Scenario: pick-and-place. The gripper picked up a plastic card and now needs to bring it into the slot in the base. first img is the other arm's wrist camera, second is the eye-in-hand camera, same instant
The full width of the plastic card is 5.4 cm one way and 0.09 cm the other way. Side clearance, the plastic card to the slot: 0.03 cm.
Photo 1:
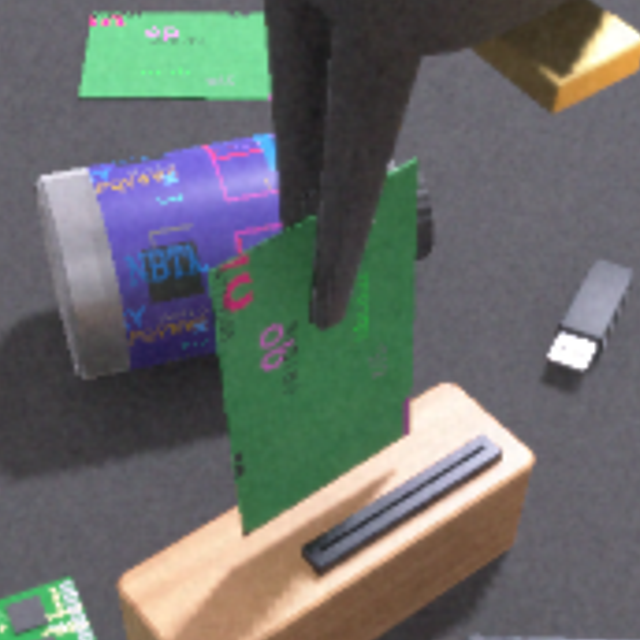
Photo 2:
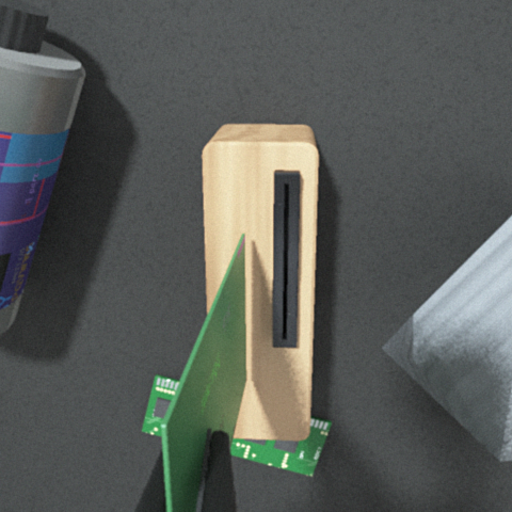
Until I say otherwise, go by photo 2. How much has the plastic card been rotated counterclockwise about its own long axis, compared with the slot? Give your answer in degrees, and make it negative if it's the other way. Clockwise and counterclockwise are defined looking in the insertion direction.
0

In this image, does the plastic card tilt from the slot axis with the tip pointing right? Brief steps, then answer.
Tip at [244, 309]
50 mm back along its center line: [213, 413]
If it were straight, that would be at [226, 410]
The difference has a component of 12.5 px left
At about 4.18 px/mm, that's 12.5 / 4.18 = 3.0 mm
Its back end leans asin(3.0 / 50) = 3° that way, so its tip points right
So: yes

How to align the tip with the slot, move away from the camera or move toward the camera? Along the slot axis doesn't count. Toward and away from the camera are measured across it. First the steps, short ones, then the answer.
Photo 2: tip at [244, 309], slot at [285, 265]
Photo 1: tip at [328, 484], slot at [404, 497]
Let g be the gap along the axis, d the offset away from photo 2's camera, and s the offset to the right in photo 2
s ≈ -11.6 mm
In photo 2 it looks 15.0 mm out along the axis: 0.4 g + 0.91 d + 0.08 s = 15.0
In photo 1 it looks 1.1 mm out along the axis: 0.61 g - 0.51 d - 0.61 s = 1.1
Solving: g = 3.5 mm, d = 15.9 mm
So: toward

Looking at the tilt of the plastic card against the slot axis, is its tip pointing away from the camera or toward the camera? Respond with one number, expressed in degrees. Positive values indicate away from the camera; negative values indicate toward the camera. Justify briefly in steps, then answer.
If it were straight, the plastic card would be seen about 29° from end-on
It's seen about 31° from end-on
Its back end leans 31 - 29 = 2° away from the camera, so its tip points toward the camera
So: -2
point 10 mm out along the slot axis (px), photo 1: [407, 472]
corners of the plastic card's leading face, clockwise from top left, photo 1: [246, 533], [404, 434], [406, 436], [248, 536]
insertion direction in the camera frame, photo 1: [0.01, 0.58, 0.81]
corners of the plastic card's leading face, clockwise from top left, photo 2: [242, 236], [245, 236], [246, 376], [244, 376]
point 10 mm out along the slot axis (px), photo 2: [285, 278]
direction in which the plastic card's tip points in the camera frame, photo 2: [0.12, -0.30, 0.95]
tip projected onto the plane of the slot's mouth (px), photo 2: [245, 304]
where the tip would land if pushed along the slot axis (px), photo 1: [328, 492]

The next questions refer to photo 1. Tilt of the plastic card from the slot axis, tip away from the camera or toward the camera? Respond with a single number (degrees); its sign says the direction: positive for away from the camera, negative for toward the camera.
-2
